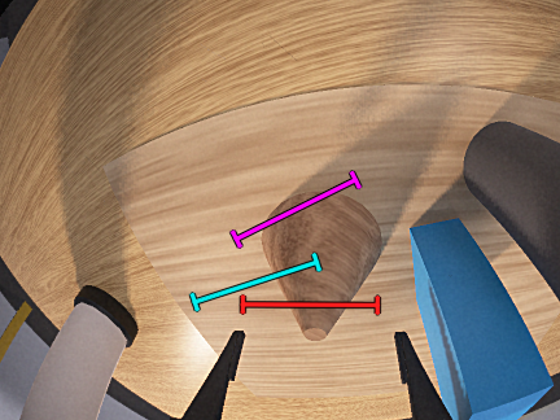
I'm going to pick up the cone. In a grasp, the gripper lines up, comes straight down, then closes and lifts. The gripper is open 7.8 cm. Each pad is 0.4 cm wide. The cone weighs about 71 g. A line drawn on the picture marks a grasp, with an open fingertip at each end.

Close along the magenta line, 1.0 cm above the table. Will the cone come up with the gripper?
No.
